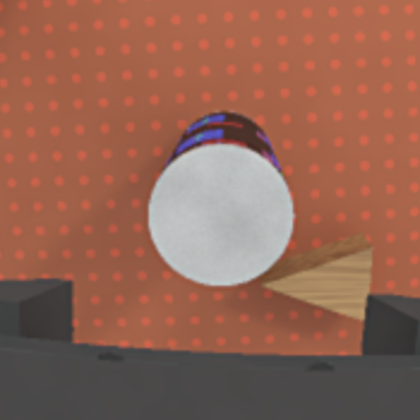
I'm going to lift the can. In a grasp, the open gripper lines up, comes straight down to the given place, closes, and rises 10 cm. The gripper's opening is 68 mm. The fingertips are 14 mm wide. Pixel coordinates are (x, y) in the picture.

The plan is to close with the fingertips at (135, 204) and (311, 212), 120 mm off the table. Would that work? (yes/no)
yes
